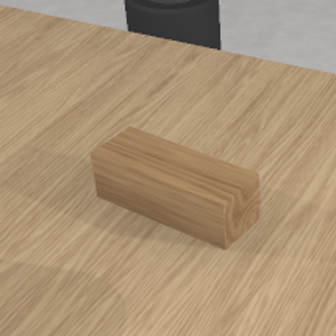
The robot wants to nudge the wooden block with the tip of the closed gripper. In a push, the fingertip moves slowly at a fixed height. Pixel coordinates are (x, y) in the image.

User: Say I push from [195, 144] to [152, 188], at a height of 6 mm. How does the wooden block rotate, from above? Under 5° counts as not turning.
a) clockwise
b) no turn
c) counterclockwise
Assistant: c
